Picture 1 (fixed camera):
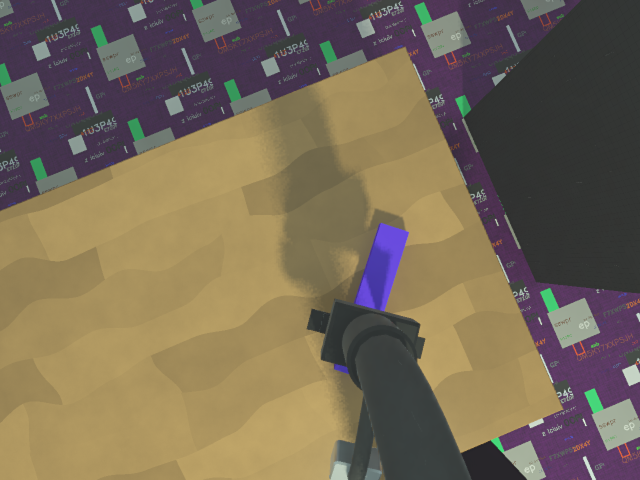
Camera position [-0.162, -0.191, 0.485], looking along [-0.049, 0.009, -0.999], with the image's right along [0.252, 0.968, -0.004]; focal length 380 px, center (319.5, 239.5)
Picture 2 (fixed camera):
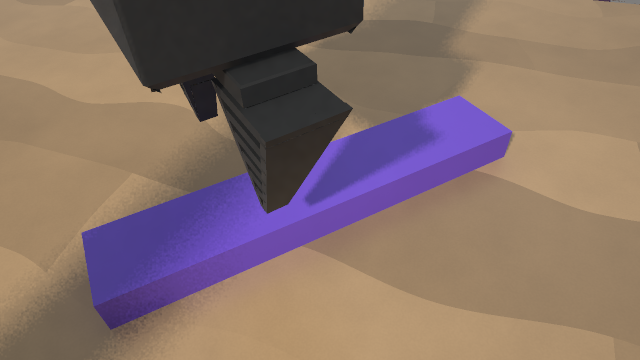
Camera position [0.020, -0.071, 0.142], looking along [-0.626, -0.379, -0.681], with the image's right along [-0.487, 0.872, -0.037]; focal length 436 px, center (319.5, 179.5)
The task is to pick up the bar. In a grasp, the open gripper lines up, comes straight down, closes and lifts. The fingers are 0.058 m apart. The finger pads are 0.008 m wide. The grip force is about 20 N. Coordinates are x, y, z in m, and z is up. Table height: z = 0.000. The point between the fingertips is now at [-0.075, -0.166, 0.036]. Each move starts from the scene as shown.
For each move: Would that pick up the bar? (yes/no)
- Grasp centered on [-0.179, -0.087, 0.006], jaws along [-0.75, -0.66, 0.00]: no
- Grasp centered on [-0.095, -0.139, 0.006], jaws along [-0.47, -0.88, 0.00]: yes
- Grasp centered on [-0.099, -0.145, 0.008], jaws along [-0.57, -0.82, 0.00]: yes
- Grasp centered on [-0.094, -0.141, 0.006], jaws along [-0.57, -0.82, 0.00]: yes
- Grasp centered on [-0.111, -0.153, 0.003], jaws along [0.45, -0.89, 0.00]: no
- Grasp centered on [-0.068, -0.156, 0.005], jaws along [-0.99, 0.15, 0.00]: no
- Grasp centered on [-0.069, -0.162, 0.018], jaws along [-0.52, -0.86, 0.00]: no
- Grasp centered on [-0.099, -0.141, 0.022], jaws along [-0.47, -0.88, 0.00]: no
